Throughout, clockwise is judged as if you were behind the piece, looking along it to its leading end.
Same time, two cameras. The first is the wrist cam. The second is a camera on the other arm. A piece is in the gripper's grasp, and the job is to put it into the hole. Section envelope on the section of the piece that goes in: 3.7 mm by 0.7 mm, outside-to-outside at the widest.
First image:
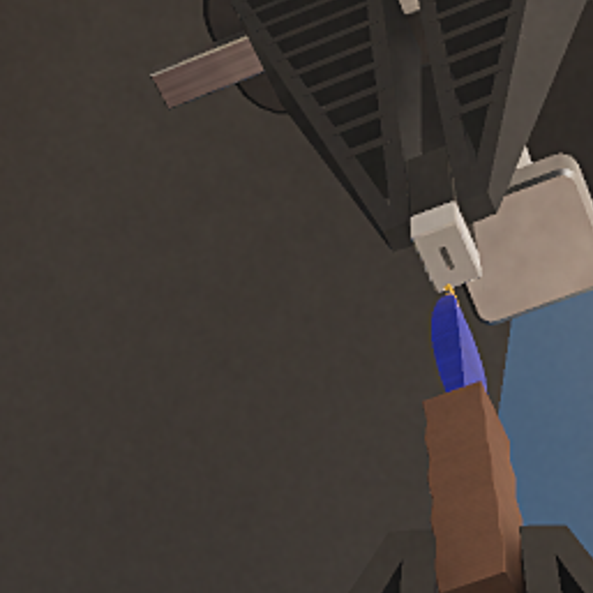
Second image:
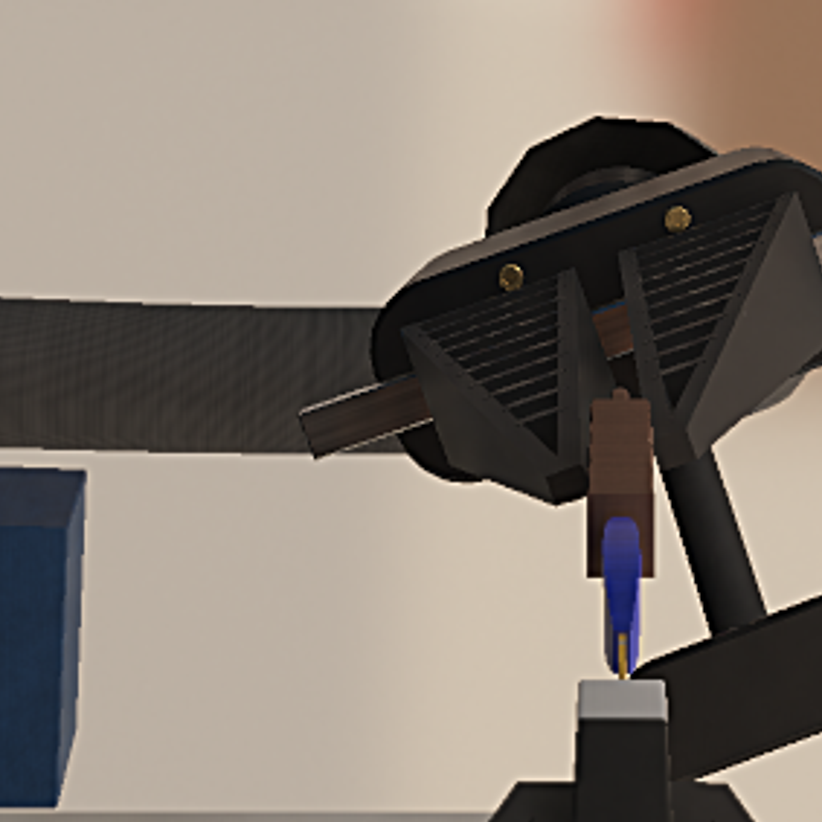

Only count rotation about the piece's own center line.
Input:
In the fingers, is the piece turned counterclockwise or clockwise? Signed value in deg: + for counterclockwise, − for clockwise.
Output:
19
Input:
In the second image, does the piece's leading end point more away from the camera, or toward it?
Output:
Toward
